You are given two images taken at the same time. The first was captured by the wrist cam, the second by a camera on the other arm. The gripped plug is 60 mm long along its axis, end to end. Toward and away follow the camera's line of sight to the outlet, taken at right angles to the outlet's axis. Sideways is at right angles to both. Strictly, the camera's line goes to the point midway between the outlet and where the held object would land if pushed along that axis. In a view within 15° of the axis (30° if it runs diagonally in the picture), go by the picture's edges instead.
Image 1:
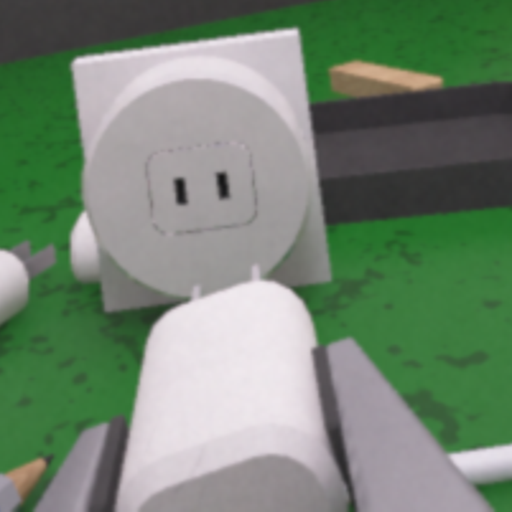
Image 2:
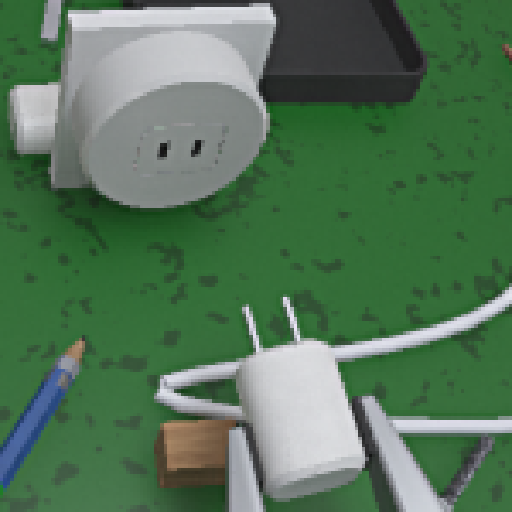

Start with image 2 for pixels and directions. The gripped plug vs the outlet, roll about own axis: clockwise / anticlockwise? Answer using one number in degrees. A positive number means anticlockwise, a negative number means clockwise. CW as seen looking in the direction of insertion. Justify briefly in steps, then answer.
Across its tip, its midline runs from (242, 310) to (285, 301)
Matched to the outlet, that would run from (243, 308) to (285, 303)
So it's rolled about 12° anticlockwise
=> +12
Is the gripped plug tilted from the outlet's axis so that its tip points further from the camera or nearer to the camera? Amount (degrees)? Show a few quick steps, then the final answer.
If it were straight, the gripped plug would be seen about 61° from end-on
It's seen about 61° from end-on
Its rear end leans 61 - 61 = 0°
=> 0°
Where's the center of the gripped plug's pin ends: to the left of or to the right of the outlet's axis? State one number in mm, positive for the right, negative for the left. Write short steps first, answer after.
Tip at (264, 306), outlet at (180, 149)
Gap along the axis ≈ 70.9 mm
Pushed straight in, it lands at (206, 139)
Its miss has a component of 27.6 px to the right
Scale that way ≈ 2.79 px/mm
Offset = 27.6 / 2.79 = 9.9 mm
=> +9.9
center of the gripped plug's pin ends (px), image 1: (231, 289)
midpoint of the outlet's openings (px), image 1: (201, 188)
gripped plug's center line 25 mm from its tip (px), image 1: (231, 362)
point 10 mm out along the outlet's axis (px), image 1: (200, 201)
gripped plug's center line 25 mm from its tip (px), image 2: (286, 375)
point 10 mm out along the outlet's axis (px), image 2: (187, 170)
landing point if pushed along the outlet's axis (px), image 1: (229, 170)
